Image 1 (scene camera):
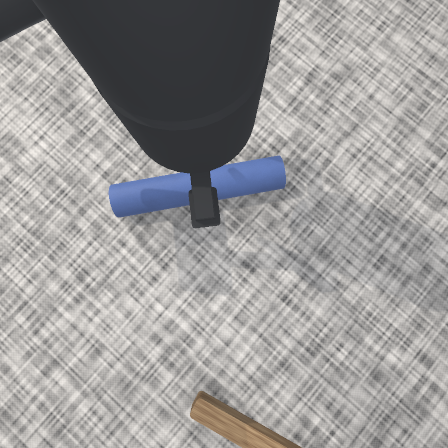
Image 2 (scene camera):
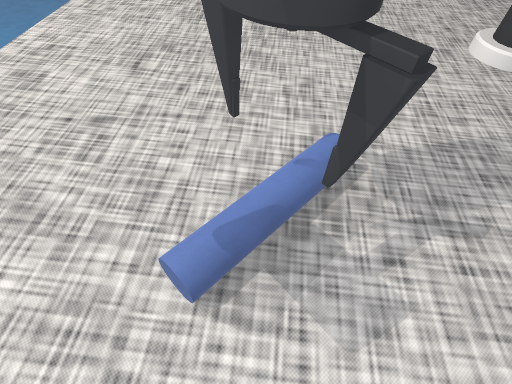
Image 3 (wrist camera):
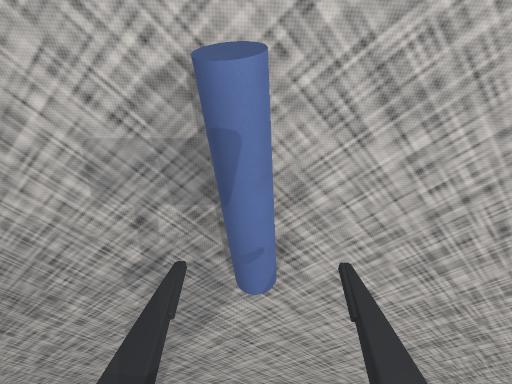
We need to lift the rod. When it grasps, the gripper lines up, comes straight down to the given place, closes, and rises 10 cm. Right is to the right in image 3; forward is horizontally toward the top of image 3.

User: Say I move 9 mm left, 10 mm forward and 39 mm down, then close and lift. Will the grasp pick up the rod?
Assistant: Yes

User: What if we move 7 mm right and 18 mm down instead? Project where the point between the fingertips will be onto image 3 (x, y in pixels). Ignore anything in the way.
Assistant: (276, 237)
